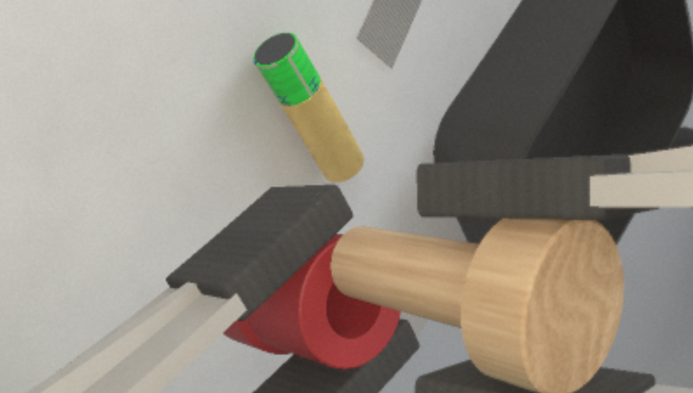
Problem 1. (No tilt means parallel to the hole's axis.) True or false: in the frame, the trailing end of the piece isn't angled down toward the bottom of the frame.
False
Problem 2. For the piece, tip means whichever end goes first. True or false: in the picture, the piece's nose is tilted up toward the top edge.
True
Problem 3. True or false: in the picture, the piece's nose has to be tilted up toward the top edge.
False
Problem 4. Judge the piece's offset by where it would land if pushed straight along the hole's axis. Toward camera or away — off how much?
2.2 mm toward the camera.
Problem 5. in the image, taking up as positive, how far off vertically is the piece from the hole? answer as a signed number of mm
+7.8 mm
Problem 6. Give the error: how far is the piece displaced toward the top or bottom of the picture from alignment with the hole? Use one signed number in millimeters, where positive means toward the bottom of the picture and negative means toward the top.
-7.8 mm
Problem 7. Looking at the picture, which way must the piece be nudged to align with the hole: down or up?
Down
